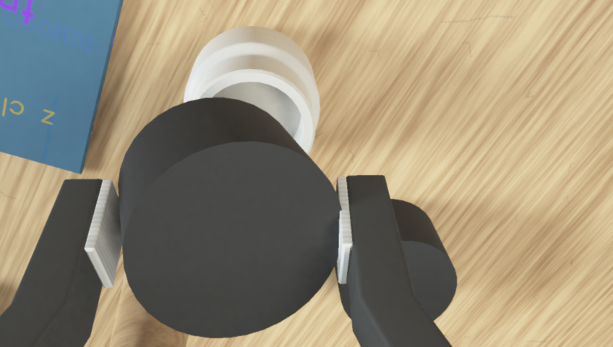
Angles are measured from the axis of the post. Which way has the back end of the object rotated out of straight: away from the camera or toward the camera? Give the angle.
Toward the camera, 6°

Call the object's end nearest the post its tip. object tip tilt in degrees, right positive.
-14

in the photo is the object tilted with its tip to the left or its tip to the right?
left

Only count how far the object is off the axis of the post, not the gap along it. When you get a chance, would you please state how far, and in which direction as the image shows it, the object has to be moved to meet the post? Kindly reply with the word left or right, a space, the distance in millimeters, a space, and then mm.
right 8.0 mm
